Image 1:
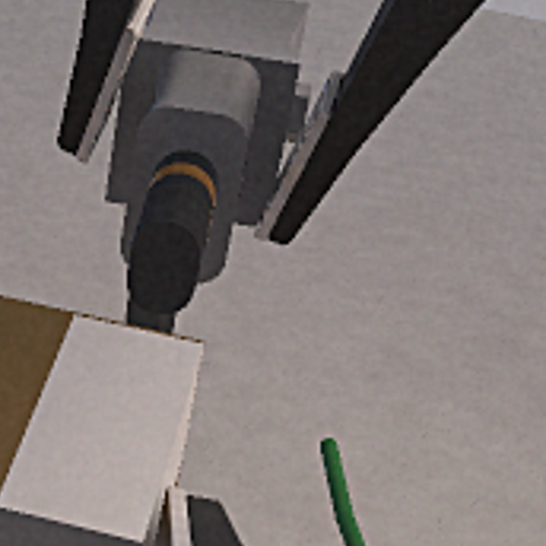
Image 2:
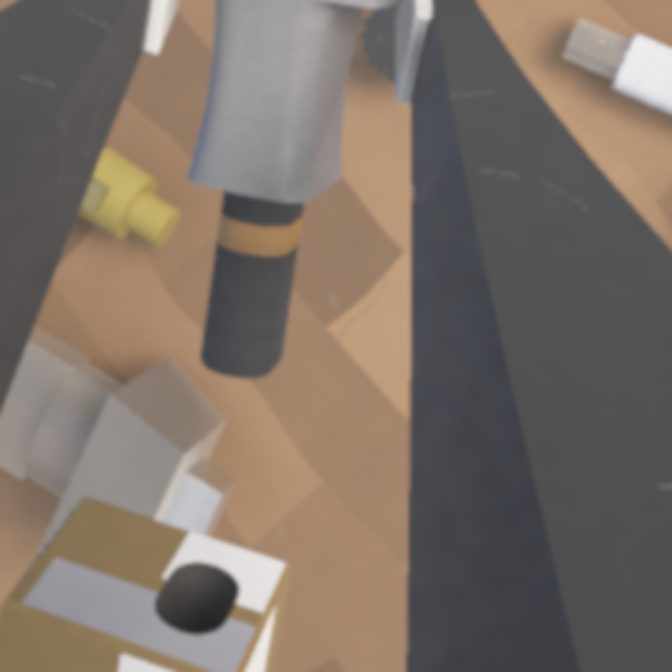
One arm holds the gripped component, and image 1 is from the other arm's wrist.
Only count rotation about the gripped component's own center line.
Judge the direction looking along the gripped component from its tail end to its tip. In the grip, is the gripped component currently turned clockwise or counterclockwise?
Clockwise

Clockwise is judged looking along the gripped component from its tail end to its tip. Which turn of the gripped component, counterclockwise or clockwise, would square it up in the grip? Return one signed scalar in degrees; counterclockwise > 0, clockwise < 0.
13.6
